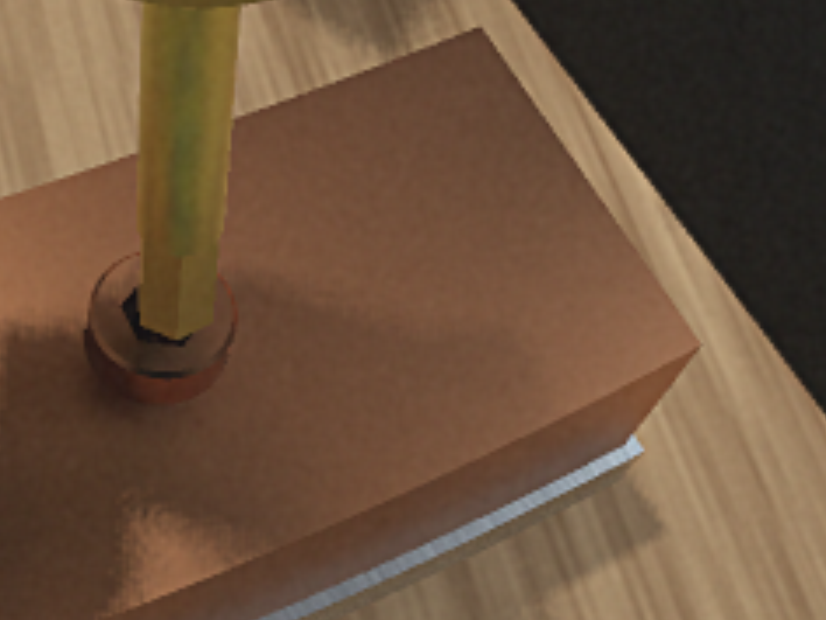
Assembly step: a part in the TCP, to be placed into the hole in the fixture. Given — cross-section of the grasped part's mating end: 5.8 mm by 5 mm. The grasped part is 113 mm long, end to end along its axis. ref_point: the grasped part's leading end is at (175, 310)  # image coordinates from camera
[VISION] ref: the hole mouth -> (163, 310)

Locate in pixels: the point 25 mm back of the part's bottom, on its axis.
(188, 67)
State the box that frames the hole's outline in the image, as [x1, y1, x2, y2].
[122, 276, 205, 345]
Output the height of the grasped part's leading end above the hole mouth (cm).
0.26 cm
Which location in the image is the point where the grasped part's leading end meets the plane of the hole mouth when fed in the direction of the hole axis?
(171, 326)
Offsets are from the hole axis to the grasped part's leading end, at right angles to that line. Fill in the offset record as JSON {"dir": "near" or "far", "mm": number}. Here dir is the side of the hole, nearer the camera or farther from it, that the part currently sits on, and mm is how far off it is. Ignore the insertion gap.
{"dir": "near", "mm": 1.1}
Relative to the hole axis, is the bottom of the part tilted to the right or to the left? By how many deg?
right, 6°
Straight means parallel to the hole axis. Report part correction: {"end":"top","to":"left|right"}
{"end":"top","to":"right"}
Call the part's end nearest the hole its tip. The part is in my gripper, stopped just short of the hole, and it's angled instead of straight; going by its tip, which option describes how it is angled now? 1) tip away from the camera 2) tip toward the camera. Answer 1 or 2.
2
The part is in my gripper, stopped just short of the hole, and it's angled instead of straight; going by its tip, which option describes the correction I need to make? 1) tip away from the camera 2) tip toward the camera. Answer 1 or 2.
1
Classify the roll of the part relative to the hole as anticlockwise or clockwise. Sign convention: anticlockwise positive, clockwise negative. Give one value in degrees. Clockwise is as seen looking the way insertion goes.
-24
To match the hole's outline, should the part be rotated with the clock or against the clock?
against
